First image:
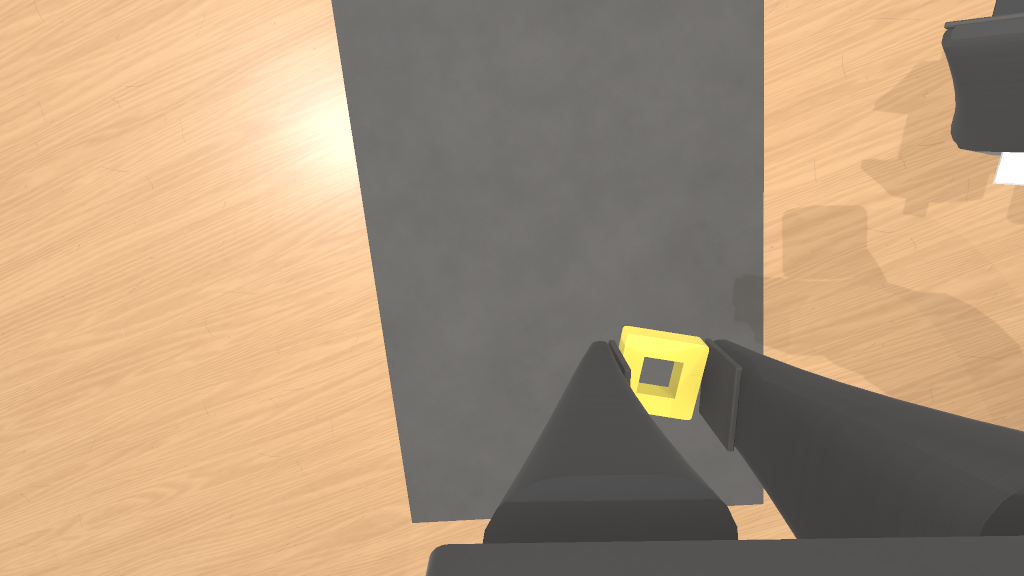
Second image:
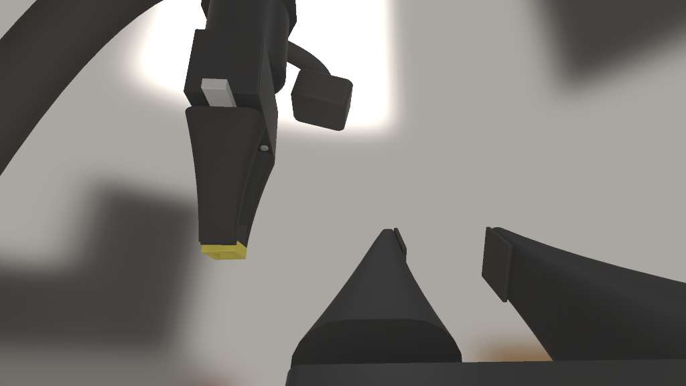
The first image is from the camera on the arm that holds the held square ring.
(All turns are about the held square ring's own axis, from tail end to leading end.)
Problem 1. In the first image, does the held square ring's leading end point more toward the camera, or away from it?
Away

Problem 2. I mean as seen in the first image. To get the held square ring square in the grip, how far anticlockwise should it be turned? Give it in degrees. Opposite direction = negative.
9

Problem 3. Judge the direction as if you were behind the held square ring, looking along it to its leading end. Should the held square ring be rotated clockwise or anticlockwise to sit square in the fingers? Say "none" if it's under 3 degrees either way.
Anticlockwise

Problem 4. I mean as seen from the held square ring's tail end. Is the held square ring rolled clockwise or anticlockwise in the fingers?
Clockwise
